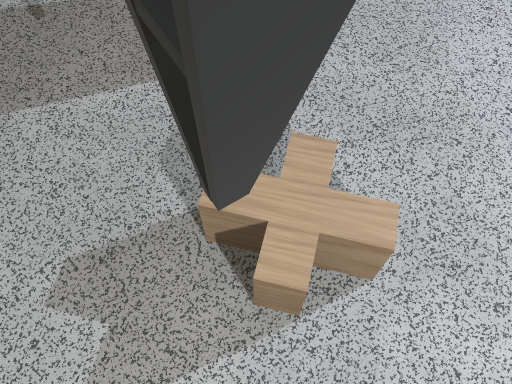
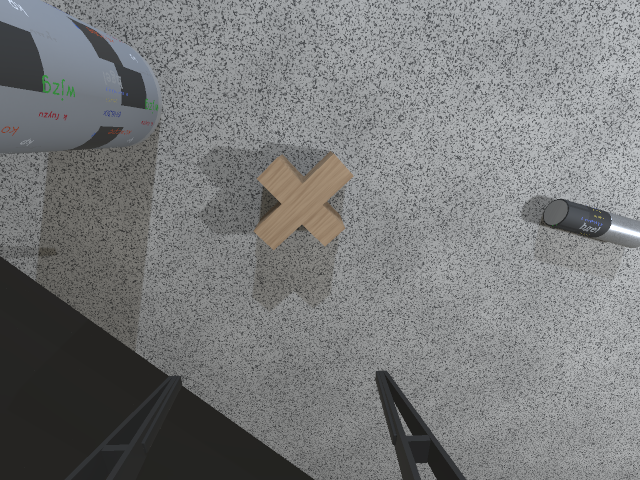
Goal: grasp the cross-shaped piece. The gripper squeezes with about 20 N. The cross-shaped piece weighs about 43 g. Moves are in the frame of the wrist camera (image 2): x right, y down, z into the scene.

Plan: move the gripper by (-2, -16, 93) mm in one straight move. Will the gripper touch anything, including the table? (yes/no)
no

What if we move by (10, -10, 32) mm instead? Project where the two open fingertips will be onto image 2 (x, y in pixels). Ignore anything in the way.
(235, 326) and (385, 323)

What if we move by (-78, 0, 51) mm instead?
(78, 334) and (212, 332)

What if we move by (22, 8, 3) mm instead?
(246, 396) and (433, 391)

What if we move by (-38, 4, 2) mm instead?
(81, 386) and (272, 381)

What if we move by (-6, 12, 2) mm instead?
(167, 411) and (357, 405)

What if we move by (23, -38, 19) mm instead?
(258, 270) and (421, 267)

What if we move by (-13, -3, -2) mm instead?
(142, 374) and (340, 369)

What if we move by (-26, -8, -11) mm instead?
(84, 372) and (301, 367)
